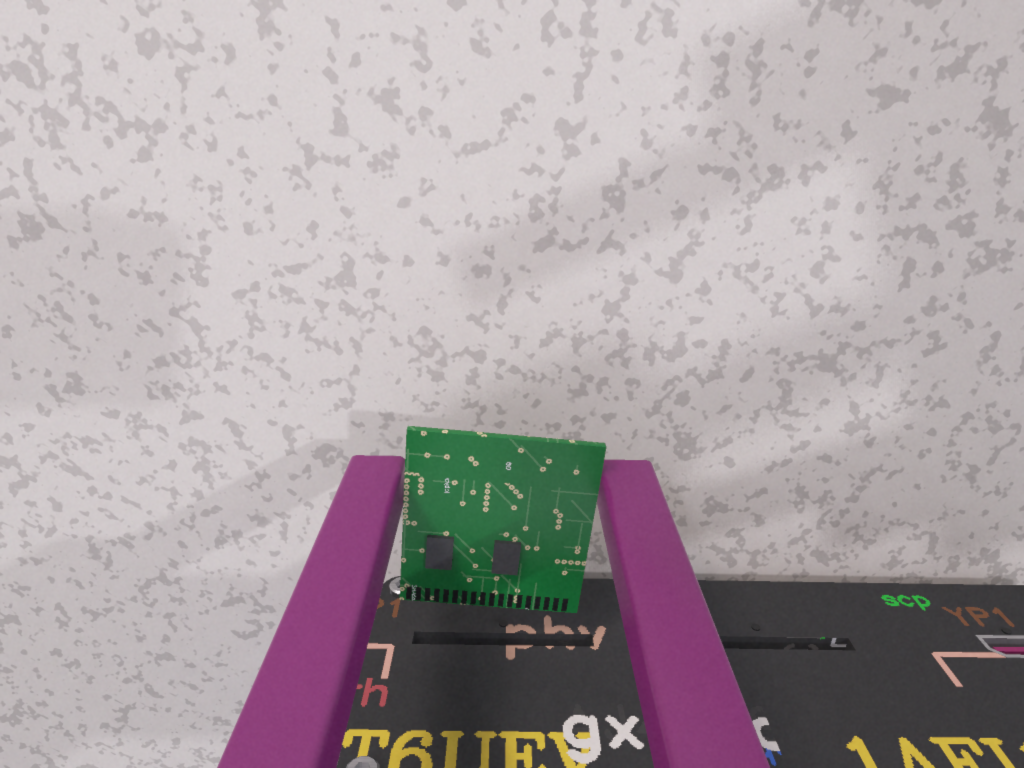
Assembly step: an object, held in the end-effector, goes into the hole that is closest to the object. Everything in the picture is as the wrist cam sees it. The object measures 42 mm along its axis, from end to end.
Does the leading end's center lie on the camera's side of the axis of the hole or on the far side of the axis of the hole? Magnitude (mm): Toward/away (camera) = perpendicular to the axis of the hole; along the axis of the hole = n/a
Camera's side, 1.2 mm

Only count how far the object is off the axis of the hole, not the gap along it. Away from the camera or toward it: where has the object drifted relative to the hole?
Toward it

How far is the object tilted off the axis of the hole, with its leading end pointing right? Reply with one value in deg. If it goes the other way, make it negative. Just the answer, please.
-4

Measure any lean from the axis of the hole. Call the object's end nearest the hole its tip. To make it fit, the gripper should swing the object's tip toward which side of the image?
Right
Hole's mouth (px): (503, 639)
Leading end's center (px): (488, 604)
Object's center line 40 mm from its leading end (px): (506, 444)
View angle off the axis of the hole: 46°
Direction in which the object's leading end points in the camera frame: [-0.10, 0.91, 0.40]

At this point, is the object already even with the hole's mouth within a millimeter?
No
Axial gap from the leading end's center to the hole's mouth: 11.0 mm
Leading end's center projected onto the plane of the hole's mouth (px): (488, 642)
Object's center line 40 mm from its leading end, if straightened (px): (490, 444)
